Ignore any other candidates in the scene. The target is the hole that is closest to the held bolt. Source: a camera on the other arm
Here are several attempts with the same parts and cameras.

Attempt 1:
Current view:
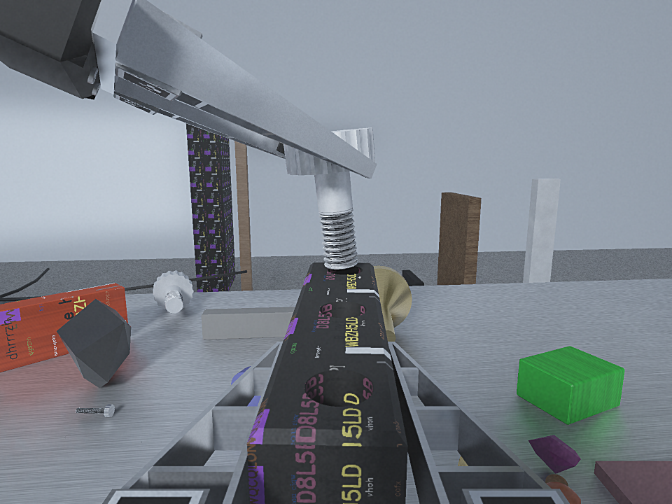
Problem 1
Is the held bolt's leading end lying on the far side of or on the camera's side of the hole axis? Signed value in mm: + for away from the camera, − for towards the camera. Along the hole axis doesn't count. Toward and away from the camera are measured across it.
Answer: -1.0

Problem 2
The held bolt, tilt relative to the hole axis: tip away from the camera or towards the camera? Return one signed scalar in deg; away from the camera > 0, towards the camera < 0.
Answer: +3

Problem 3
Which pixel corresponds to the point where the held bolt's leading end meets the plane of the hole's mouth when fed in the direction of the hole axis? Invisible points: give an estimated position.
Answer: (341, 270)

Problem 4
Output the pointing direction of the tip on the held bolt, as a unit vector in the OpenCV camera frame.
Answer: [0.10, 0.95, 0.28]

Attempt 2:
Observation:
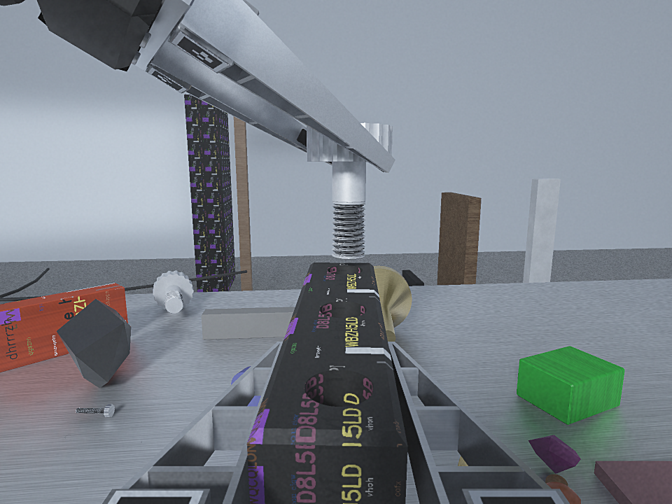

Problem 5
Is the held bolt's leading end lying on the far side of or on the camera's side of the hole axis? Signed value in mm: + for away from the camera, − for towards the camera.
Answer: +4.8

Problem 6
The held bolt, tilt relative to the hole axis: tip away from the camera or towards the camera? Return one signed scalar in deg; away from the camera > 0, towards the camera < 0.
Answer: -2

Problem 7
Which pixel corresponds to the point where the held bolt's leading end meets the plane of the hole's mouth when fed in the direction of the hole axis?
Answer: (348, 267)

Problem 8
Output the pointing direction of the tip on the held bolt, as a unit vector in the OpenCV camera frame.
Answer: [0.00, 0.98, 0.20]

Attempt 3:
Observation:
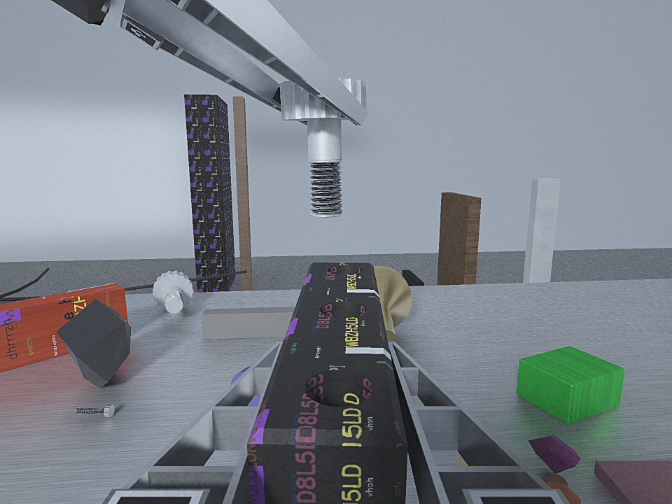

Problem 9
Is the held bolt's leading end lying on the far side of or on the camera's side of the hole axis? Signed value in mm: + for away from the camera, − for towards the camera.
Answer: +11.9

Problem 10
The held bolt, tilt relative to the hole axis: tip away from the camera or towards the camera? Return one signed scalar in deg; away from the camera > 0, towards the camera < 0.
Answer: +2

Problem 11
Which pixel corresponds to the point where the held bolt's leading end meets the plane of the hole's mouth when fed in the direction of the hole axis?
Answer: (326, 263)

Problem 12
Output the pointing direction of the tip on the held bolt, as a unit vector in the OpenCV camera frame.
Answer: [0.02, 0.97, 0.26]

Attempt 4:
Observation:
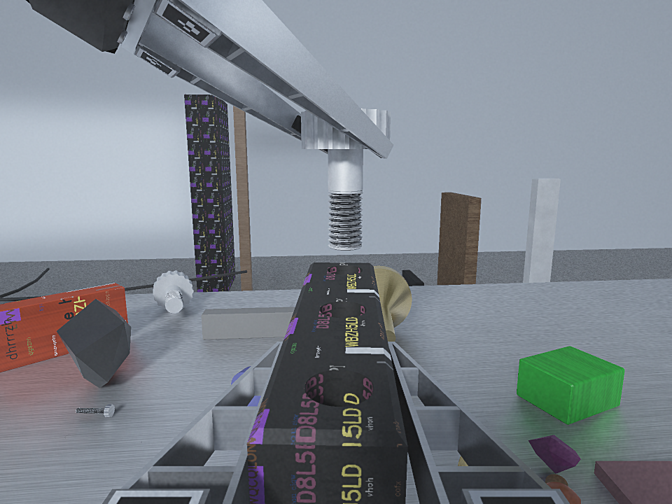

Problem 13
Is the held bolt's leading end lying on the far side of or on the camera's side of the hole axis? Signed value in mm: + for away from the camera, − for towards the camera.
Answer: 0.0

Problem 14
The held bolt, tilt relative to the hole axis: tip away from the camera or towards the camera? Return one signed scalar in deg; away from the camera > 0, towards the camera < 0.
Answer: 0

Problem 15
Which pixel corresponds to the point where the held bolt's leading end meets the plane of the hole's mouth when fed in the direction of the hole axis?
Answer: (345, 269)

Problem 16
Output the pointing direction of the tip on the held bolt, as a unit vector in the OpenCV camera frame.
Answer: [0.00, 0.97, 0.23]

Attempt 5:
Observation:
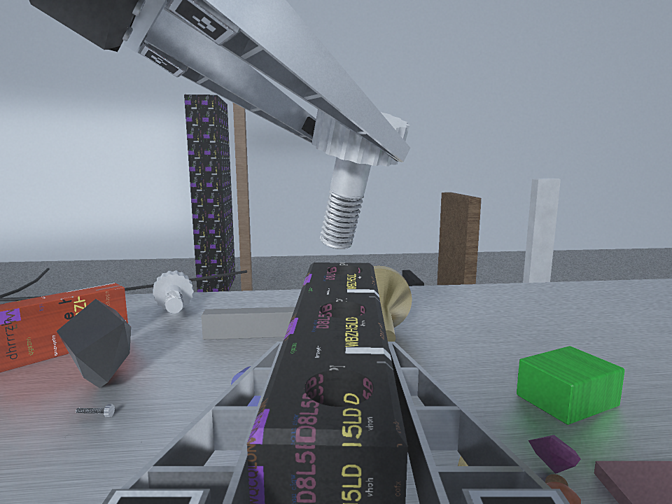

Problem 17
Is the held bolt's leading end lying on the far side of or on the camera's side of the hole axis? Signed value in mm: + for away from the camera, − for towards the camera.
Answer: +5.1

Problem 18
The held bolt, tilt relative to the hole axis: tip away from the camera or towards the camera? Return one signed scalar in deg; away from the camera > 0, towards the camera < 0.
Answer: +14

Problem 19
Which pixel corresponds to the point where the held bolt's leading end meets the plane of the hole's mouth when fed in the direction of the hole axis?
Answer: (335, 267)

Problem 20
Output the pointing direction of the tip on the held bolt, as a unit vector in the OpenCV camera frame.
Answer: [-0.20, 0.87, 0.45]

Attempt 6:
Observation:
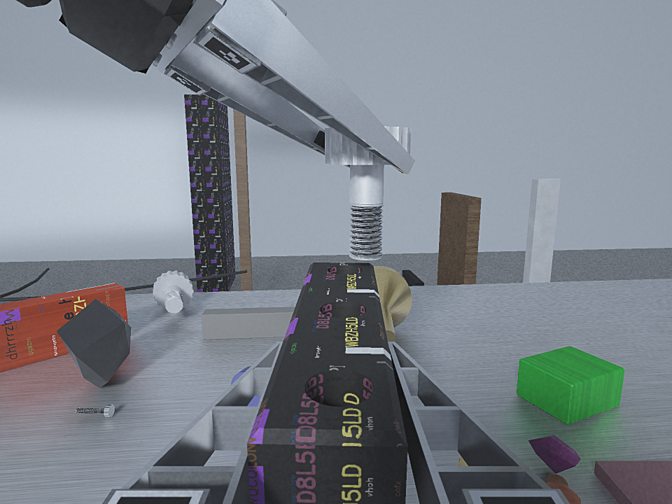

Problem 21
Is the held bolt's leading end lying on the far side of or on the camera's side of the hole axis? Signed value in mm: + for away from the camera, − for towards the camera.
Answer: +6.3

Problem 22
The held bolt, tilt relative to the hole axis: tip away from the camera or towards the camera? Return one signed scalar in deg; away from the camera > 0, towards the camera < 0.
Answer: 0

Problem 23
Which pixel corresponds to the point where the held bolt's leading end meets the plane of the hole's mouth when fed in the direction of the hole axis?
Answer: (365, 266)

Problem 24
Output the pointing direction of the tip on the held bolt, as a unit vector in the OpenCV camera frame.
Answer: [0.00, 0.97, 0.23]

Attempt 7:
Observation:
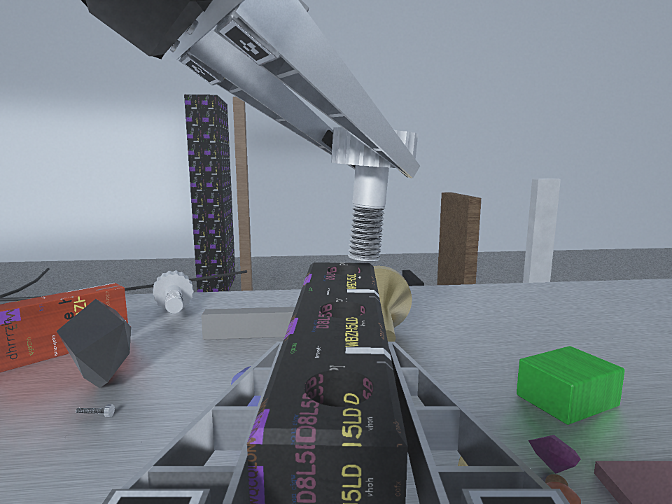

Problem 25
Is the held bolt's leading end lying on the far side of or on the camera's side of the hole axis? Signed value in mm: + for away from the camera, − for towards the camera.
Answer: +8.4

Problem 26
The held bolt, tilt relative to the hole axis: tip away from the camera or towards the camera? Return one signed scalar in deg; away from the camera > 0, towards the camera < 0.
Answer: -1

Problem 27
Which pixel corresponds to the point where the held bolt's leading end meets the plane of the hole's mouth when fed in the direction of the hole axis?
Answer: (363, 265)

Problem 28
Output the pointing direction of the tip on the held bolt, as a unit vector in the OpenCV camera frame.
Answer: [-0.07, 0.97, 0.22]

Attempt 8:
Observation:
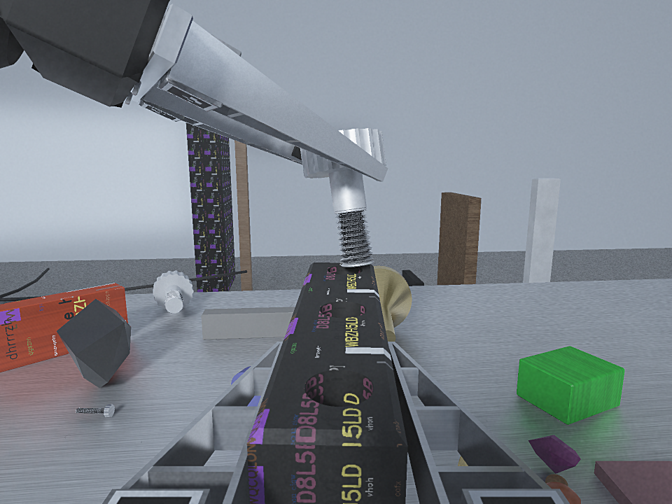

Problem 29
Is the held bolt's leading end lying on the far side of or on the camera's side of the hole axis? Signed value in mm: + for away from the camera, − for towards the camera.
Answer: +3.5

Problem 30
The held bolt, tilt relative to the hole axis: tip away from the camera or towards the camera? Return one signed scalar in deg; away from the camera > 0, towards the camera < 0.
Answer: -8

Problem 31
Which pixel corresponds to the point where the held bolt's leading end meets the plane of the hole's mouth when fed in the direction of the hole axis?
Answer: (357, 268)

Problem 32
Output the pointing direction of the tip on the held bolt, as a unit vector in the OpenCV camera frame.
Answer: [0.14, 0.99, 0.08]
